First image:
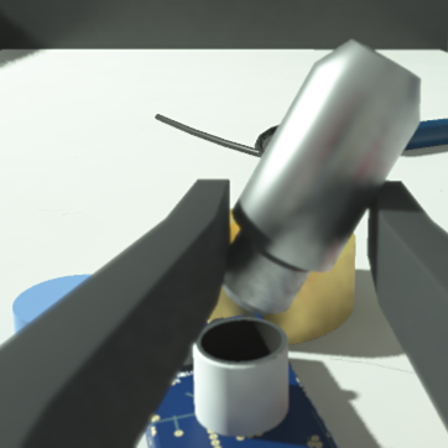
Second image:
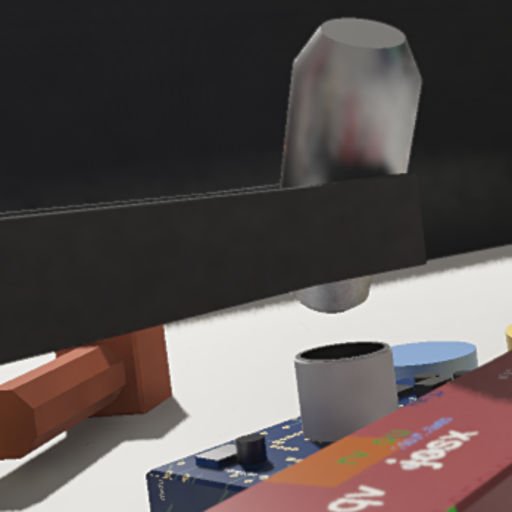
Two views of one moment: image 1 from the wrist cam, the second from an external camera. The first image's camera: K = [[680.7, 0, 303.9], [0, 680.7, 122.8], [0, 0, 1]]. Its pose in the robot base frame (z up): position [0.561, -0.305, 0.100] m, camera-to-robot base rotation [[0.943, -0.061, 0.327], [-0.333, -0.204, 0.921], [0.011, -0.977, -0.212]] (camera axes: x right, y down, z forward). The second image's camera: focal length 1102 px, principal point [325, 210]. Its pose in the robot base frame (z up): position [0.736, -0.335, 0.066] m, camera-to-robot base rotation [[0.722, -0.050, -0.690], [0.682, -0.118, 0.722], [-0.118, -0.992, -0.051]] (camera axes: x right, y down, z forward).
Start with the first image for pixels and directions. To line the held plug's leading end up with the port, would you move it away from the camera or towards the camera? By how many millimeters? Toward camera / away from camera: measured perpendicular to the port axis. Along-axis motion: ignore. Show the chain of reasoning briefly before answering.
The first image: tip at [248, 295], port at [241, 339]
The second image: tip at [326, 297], port at [342, 351]
Let g be the gap along the axis, d the offset away from the first image's camera, and s the offset to the right in the first image
s ≈ 1.4 mm
In the first image it looks 8.1 mm out along the axis: 0.87 g + 0.5 d = 8.1
In the second image it looks -1.8 mm across the axis (right is positive): 0.85 d + 0.53 s = -1.8
Solving: g = 11.0 mm, d = -3.0 mm
So: 3.0 mm away
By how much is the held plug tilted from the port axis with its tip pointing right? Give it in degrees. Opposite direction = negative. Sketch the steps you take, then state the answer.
Tip at [248, 295]
50 mm back along its center line: [379, 71]
If it were straight, that would be at [246, 36]
The difference has a component of 131.9 px right
At about 5.55 px/mm, that's 131.9 / 5.55 = 23.8 mm
Its top leans asin(23.8 / 50) = 28° that way, so its tip points left
So: -28
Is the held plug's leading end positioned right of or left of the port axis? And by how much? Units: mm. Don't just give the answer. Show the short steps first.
Tip at [248, 295], port at [241, 339]
Gap along the axis ≈ 11.0 mm
Pushed straight in, it lands at [248, 347]
Its miss has a component of 7.3 px right
Scale that way ≈ 5.04 px/mm
Offset = 7.3 / 5.04 = 1.4 mm
So: 1.4 mm right
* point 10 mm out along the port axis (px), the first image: [240, 294]
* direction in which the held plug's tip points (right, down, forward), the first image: [-0.49, 0.85, 0.18]
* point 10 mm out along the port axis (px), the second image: [336, 299]
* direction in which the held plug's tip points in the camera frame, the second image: [-0.12, 0.88, 0.47]
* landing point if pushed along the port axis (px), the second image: [333, 354]
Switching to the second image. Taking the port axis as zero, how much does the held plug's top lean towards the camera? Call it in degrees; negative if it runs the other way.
26
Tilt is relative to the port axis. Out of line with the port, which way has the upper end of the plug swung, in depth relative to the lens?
Toward the lens
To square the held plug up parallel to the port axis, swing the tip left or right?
right
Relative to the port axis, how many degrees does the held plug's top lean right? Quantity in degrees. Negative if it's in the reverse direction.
12
